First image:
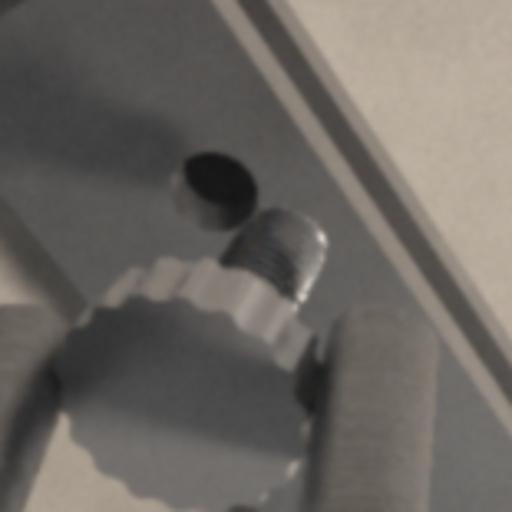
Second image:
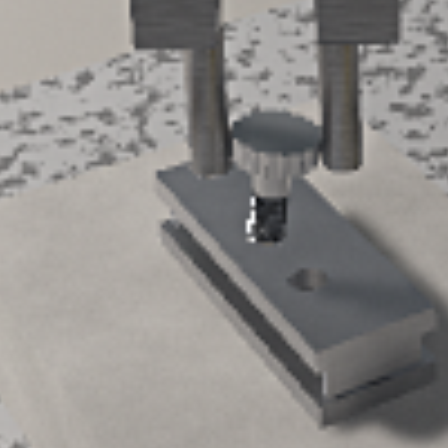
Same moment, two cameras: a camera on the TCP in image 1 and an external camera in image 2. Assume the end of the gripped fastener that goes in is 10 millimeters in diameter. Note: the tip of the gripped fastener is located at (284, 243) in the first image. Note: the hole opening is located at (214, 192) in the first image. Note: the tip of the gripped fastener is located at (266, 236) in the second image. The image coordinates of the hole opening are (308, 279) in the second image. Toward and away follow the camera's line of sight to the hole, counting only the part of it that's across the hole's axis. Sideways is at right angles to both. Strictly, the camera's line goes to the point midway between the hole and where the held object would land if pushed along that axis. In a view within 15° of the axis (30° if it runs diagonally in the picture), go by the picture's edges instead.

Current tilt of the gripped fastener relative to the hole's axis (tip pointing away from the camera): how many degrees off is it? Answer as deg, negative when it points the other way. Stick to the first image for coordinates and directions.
-5
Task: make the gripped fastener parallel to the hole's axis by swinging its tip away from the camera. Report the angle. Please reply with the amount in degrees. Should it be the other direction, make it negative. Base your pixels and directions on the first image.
+5
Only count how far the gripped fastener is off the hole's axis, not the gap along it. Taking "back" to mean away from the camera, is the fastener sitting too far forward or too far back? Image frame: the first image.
too far forward
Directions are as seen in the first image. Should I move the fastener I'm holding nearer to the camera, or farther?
I should move it farther.
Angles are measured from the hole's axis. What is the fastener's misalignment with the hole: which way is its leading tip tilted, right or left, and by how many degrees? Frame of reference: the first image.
Right, 8 degrees
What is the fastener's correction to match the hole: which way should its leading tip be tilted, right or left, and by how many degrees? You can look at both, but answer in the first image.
Left, 8 degrees
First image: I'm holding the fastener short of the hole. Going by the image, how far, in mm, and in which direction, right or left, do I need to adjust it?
9.4 mm, left
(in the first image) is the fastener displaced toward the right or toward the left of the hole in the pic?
toward the right
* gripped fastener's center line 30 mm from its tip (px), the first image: (189, 393)
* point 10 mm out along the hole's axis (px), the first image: (198, 229)
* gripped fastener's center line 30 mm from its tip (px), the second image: (276, 140)
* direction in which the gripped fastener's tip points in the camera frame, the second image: [-0.16, 0.89, 0.43]
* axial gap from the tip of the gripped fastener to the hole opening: 15.0 mm
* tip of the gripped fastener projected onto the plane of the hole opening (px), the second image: (269, 282)
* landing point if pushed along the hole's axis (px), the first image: (302, 187)
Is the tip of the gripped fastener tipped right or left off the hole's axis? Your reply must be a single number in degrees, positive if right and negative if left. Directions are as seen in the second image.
-9
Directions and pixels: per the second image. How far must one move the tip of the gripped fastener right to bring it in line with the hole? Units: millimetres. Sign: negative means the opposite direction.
+10.6
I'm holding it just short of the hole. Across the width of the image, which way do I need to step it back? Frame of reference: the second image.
To the right.
